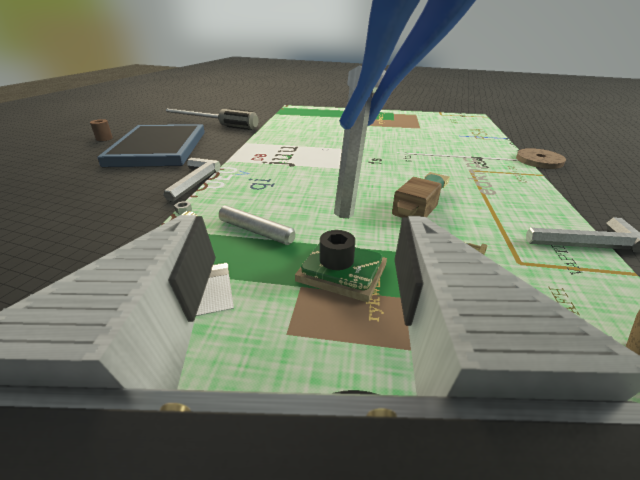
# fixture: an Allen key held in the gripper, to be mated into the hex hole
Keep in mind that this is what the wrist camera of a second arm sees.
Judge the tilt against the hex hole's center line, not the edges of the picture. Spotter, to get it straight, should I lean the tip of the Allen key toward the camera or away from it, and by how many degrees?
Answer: Away from the camera, 8°
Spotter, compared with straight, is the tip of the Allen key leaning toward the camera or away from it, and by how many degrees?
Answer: Toward the camera, 8°
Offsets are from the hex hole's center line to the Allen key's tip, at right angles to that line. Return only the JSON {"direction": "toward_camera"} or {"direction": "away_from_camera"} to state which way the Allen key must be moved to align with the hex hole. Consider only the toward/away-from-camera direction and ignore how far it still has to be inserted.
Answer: {"direction": "toward_camera"}
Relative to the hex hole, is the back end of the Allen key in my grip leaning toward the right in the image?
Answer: Yes
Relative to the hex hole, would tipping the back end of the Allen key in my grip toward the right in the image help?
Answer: No
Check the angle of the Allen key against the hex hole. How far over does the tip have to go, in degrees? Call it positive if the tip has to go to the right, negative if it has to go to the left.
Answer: +5°
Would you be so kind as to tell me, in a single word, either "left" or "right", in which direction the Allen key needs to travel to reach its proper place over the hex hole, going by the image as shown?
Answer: left
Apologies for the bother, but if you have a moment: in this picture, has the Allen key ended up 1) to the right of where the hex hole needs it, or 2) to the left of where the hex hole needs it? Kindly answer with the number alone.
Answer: 1
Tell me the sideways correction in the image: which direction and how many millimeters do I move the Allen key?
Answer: Left, 2 mm
